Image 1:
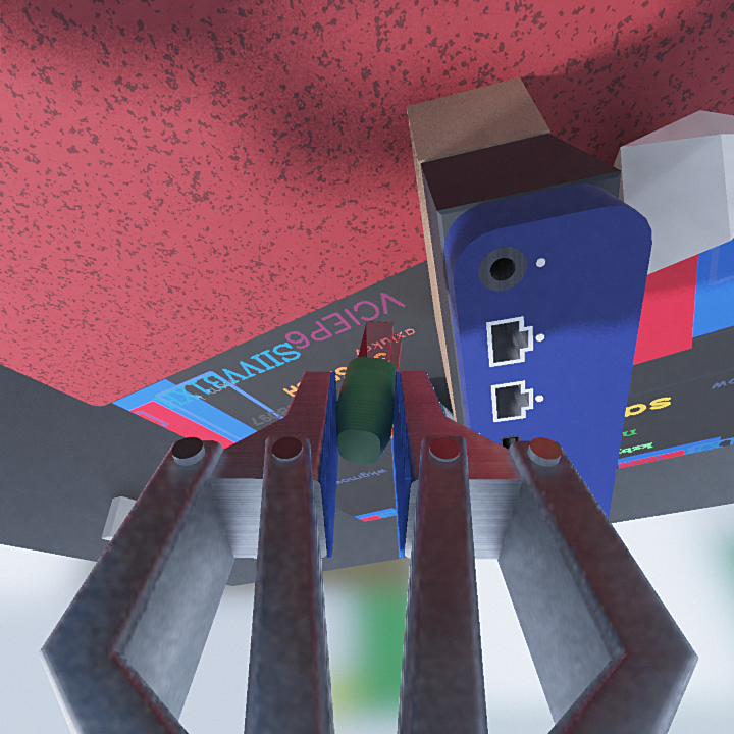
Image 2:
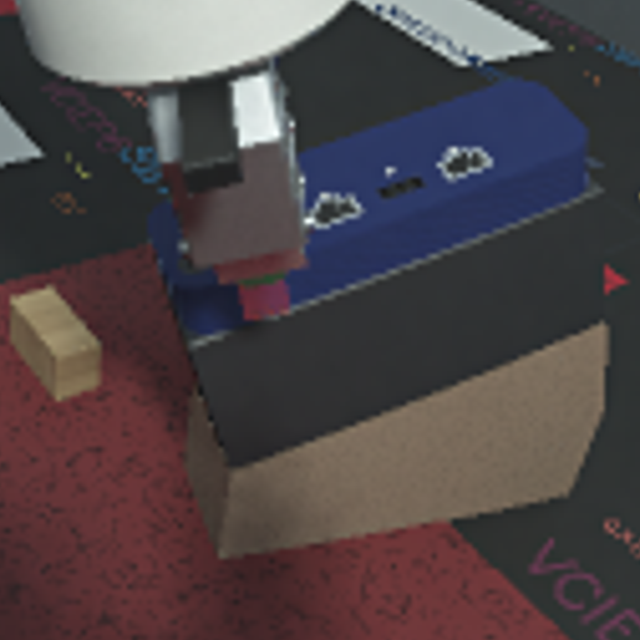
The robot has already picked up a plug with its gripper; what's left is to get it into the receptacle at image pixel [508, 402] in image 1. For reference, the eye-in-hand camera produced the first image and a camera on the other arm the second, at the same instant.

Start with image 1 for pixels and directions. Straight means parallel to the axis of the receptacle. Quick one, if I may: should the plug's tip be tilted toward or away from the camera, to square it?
Away

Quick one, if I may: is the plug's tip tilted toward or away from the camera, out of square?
Toward

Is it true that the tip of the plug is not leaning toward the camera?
No

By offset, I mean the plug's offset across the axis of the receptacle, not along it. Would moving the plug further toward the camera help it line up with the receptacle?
No

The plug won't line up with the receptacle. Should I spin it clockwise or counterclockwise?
Spin it 13° counterclockwise.

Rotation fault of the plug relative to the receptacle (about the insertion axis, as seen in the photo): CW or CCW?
CW

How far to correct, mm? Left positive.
-29.9 mm

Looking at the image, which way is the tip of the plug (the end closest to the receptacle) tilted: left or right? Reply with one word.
right
